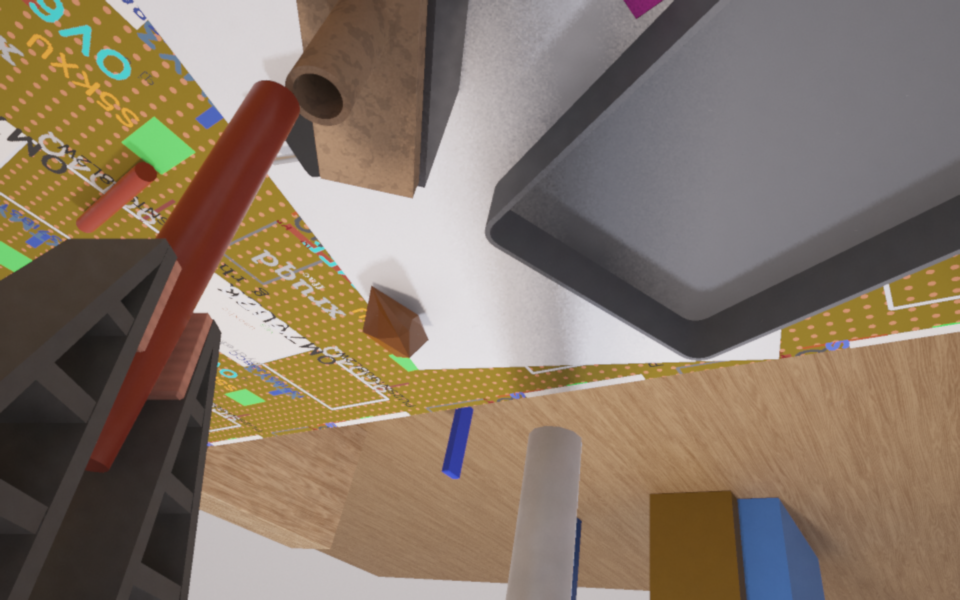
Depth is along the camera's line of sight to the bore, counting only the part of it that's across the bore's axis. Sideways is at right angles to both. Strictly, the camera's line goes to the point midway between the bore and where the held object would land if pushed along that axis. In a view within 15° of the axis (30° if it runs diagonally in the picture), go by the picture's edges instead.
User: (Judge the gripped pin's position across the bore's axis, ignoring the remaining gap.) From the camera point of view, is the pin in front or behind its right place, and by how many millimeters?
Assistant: Behind, 7.2 mm

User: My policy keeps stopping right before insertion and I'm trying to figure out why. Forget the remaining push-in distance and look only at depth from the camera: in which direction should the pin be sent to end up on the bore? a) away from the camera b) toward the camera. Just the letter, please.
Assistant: b

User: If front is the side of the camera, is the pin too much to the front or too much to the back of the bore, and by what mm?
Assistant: Too much to the back, 7.2 mm.

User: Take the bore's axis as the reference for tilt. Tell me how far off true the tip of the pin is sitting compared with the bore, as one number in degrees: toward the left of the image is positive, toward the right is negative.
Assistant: 2°

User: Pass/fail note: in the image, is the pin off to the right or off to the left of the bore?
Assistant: Off to the left
